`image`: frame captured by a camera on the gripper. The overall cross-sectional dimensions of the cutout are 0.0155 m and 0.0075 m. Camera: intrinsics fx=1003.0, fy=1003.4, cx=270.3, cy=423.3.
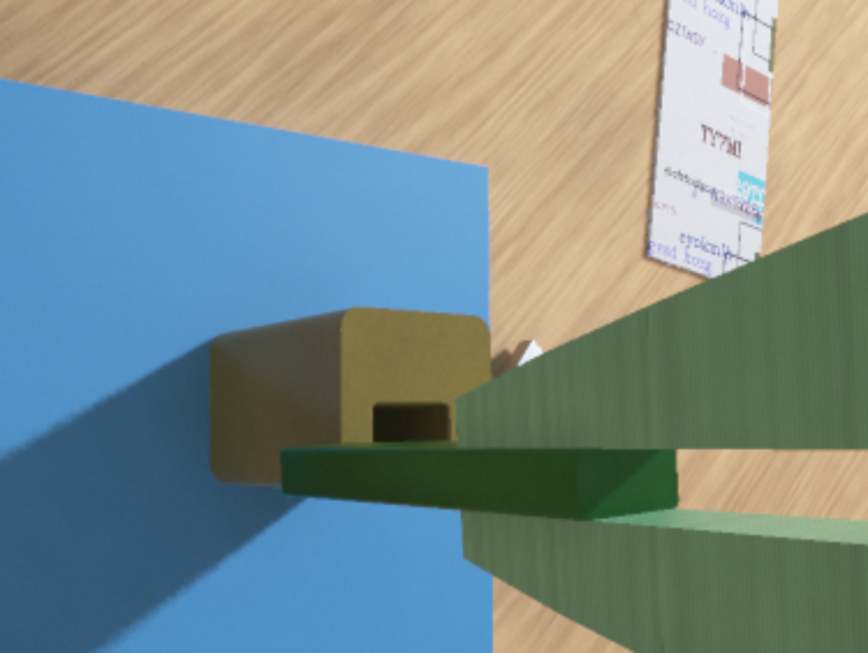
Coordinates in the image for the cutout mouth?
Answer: (412, 427)
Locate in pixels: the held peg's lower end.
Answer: (323, 468)
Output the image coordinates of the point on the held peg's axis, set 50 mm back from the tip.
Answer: (579, 477)
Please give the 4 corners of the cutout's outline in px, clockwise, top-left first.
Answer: (373, 403), (449, 404), (449, 449), (374, 450)
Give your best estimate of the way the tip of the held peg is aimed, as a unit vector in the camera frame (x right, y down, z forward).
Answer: [-0.51, 0.02, 0.86]
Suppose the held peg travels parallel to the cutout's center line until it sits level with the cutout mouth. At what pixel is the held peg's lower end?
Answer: (323, 468)
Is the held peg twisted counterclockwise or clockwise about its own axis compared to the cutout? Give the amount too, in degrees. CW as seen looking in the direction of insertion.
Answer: Counterclockwise, 3 degrees
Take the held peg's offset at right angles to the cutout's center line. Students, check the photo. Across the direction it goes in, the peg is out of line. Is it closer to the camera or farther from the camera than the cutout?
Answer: Closer
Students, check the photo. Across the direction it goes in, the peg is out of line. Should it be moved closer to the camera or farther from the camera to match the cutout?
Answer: Farther
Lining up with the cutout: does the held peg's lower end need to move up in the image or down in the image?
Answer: Up
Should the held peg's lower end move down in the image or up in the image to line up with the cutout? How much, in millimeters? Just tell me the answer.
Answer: Up, 6.5 mm
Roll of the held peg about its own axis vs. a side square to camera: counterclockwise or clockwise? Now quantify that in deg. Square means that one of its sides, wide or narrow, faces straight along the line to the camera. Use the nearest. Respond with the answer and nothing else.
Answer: Counterclockwise, 6 degrees
